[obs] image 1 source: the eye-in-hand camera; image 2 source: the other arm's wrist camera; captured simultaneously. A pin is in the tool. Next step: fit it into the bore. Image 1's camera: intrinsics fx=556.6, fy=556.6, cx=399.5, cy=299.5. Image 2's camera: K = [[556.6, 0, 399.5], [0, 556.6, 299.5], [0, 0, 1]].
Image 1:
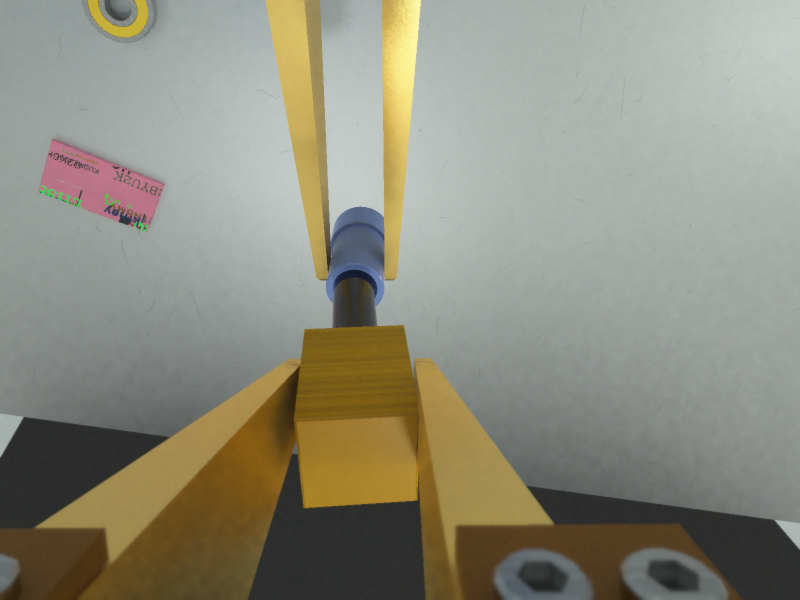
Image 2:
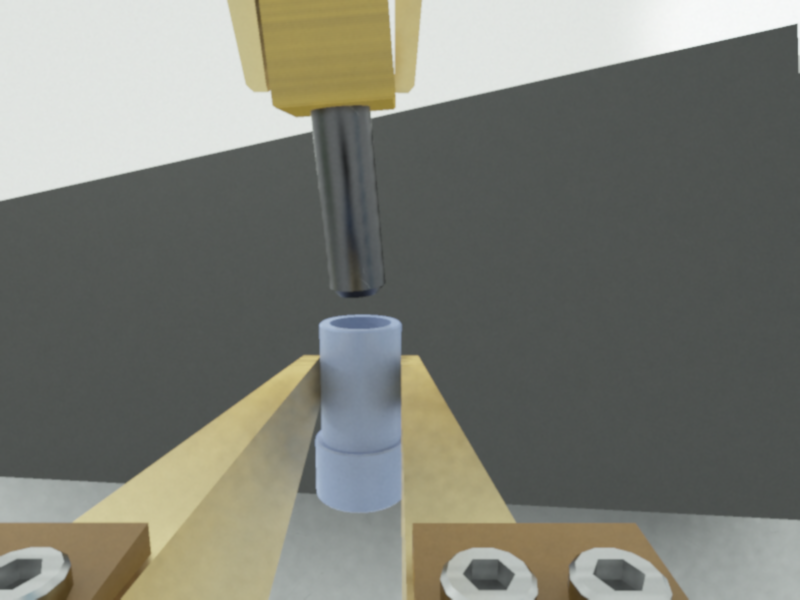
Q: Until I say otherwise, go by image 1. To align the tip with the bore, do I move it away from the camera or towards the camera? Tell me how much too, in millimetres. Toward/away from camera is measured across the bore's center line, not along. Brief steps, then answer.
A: Image 1: tip at [353, 292], bore at [355, 289]
Image 2: tip at [358, 293], bore at [360, 322]
Let g be the gap along the axis, d the offset away from image 1's camera, and s the offset to the right in image 1
s ≈ -0.3 mm
In image 1 it looks 1.2 mm out along the axis: 0.53 g + 0.85 d = 1.2
In image 2 it looks 6.6 mm out along the axis: 0.98 g + 0.2 d + 0.04 s = 6.6
Solving: g = 7.4 mm, d = -3.2 mm
Answer: Away, 3.2 mm
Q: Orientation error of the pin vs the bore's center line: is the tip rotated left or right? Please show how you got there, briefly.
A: Tip at [353, 292]
50 mm back along its center line: [356, 391]
If it were straight, that would be at [340, 404]
The difference has a component of 15.0 px right
At about 4.29 px/mm, that's 15.0 / 4.29 = 3.5 mm
Its tail end leans asin(3.5 / 50) = 4° that way, so its tip points left
Answer: Left
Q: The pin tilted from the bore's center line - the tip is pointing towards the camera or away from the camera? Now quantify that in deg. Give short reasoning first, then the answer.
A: Tip at [353, 292]
50 mm back along its center line: [356, 391]
If it were straight, that would be at [340, 404]
The difference has a component of 13.6 px towards the camera
At about 3.19 px/mm, that's 13.6 / 3.19 = 4.3 mm
Its tail end leans asin(4.3 / 50) = 5° that way, so its tip points away from the camera
Answer: Away, 5 deg
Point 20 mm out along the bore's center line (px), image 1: [350, 324]
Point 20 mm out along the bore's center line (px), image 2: [359, 236]
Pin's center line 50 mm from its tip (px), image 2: [335, 57]
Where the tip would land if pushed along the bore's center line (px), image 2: [358, 325]
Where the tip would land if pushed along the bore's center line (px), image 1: [355, 280]
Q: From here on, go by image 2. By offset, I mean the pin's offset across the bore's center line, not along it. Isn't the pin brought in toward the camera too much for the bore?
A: Yes
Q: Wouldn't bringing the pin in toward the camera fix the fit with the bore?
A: No
